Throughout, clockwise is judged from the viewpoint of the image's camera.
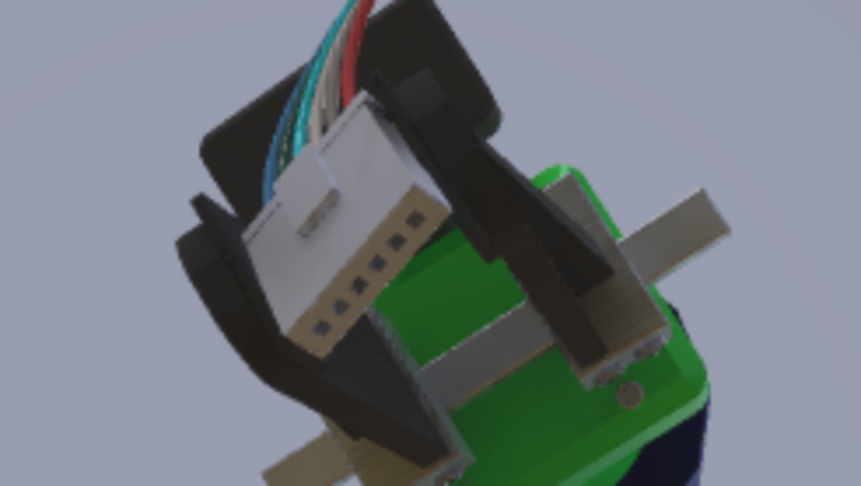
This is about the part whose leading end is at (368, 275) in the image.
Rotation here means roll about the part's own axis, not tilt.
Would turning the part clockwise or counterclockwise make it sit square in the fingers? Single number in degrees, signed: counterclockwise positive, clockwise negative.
-17

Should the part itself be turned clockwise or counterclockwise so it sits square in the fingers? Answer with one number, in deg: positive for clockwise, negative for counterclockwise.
17
